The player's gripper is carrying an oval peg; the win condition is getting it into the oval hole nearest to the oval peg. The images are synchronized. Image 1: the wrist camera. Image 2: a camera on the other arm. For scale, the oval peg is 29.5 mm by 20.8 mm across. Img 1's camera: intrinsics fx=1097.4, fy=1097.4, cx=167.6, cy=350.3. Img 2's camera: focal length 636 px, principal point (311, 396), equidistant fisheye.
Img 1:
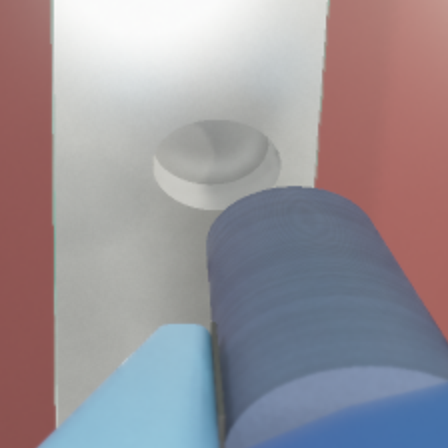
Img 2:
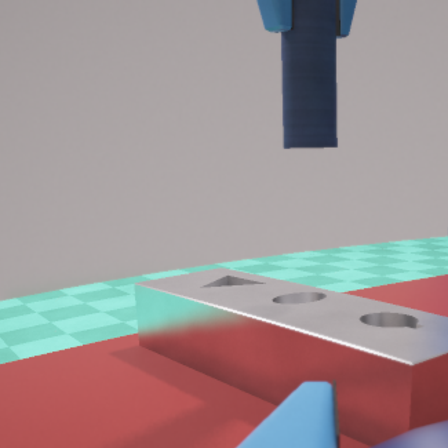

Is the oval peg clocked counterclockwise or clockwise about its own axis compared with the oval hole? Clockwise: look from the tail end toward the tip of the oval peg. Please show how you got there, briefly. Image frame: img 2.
Across its tip, its midline runs from (288, 148) to (332, 147)
Matched to the oval hole, that would run from (287, 148) to (332, 147)
So it's rolled about 2° counterclockwise
Answer: Counterclockwise

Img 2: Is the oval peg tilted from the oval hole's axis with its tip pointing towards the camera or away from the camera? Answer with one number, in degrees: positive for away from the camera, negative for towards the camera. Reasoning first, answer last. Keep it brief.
If it were straight, the oval peg would be seen about 91° from end-on
It's seen about 89° from end-on
Its tail end leans 91 - 89 = 2° towards the camera, so its tip points away from the camera
Answer: 2

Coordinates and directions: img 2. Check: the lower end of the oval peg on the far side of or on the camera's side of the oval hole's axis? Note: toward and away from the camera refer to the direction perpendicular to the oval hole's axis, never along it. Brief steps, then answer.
Tip at (310, 147), oval hole at (299, 297)
Gap along the axis ≈ 72.5 mm
Pushed straight in, it lands at (311, 294)
Its miss has a component of 2.8 px away from the camera
Scale that way ≈ 0.44 px/mm
Offset = 2.8 / 0.44 = 6.4 mm
Answer: Far side

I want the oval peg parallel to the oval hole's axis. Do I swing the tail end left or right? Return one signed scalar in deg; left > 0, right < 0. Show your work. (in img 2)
Tip at (310, 147)
50 mm back along its center line: (309, 45)
If it were straight, that would be at (310, 45)
The difference has a component of 1.2 px left
At about 2.14 px/mm, that's 1.2 / 2.14 = 0.6 mm
Its tail end leans asin(0.6 / 50) = 1° that way, so its tip points right
Answer: -1

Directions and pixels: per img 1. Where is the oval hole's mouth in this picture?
(216, 165)

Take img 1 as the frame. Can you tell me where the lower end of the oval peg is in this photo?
(291, 245)

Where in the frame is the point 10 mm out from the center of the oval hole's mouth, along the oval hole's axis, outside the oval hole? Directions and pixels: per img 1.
(219, 174)

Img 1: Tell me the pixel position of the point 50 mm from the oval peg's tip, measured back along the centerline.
(328, 352)

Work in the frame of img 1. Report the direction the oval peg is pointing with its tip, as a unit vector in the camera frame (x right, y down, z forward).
[0.01, -0.37, 0.93]

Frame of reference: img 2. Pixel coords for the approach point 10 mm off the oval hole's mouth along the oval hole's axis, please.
(299, 277)

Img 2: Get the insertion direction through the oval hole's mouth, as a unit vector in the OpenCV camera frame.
[0.01, 0.93, 0.37]

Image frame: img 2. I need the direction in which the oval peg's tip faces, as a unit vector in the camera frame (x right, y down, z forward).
[0.02, 0.92, 0.40]

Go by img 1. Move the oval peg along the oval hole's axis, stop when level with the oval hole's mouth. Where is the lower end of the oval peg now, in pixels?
(253, 162)
